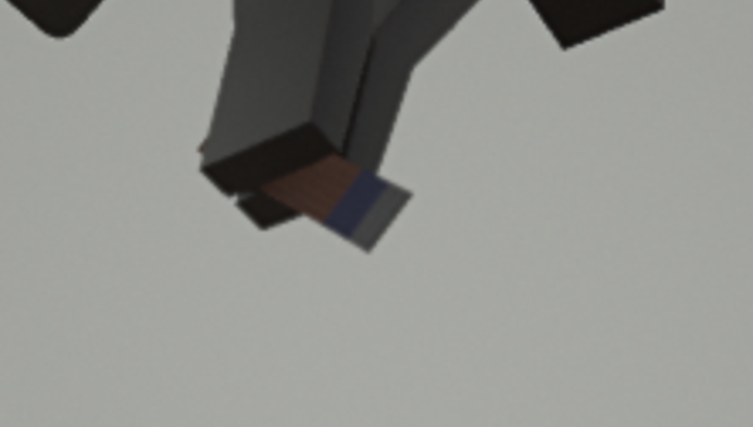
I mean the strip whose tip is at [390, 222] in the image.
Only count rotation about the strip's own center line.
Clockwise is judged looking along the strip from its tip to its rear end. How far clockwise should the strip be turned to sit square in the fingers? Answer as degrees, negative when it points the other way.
5
